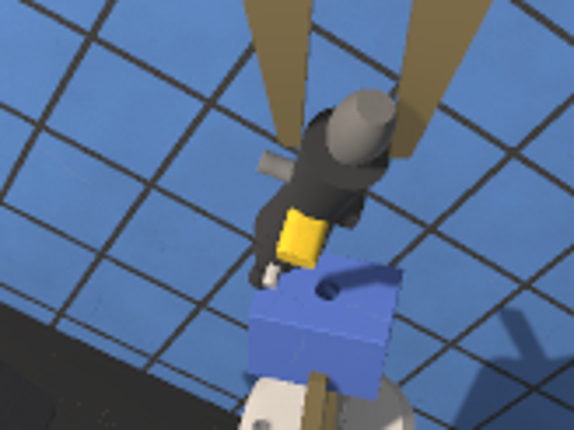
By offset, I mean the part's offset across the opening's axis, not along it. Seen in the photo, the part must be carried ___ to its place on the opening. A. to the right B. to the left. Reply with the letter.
A

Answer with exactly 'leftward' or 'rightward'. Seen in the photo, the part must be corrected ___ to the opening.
rightward

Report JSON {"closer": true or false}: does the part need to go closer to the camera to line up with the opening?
{"closer": false}

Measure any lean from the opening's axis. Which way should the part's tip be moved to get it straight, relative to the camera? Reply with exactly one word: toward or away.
toward

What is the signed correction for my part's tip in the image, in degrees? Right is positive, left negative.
12°

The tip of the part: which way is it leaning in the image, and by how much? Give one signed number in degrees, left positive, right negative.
12°
